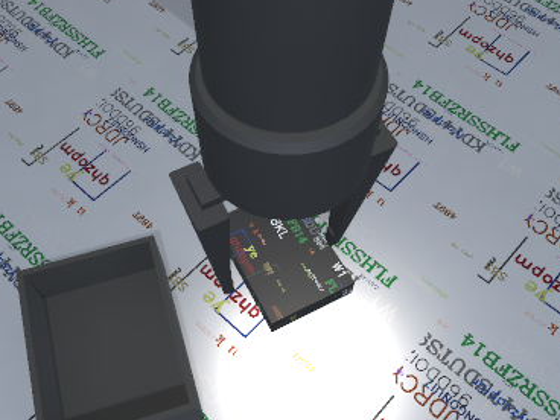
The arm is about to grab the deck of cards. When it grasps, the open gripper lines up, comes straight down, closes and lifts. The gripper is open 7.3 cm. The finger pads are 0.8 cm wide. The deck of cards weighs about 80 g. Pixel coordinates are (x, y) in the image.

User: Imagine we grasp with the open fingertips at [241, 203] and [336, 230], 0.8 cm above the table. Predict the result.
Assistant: It slips out as the fingers close.
